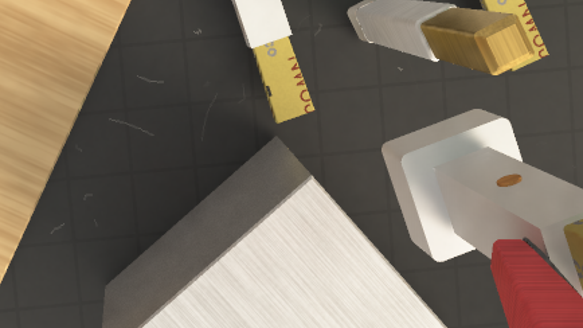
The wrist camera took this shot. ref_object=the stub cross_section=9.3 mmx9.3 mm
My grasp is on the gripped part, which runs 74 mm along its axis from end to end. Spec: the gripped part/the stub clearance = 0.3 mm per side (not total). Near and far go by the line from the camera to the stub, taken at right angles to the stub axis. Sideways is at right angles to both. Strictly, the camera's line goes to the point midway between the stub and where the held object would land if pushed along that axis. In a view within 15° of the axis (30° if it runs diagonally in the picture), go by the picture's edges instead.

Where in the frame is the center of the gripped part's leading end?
(447, 176)

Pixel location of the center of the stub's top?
(507, 45)

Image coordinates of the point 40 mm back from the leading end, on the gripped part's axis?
(550, 235)

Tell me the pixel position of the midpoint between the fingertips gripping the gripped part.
(570, 250)

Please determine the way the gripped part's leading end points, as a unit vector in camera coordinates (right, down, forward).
[-0.09, -0.09, 0.99]

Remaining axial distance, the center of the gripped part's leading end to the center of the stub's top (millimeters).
9.6 mm

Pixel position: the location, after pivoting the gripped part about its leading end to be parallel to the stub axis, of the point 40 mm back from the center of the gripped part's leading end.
(534, 233)

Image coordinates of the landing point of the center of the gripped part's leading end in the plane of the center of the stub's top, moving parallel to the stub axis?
(431, 166)

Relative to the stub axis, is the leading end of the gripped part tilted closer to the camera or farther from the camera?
closer

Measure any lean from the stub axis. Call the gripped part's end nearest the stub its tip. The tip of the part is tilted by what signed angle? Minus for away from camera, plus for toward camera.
+3°

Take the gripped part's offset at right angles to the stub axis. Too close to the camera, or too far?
Too close.

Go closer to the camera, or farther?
Farther.

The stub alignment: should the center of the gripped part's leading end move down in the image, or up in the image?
up

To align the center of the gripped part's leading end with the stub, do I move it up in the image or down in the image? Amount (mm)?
up, 26.7 mm

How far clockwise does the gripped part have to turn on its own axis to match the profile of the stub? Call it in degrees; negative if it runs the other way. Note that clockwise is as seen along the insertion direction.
-7

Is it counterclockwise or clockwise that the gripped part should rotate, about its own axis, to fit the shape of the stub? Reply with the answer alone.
counterclockwise

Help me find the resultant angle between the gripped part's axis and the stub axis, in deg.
3 degrees
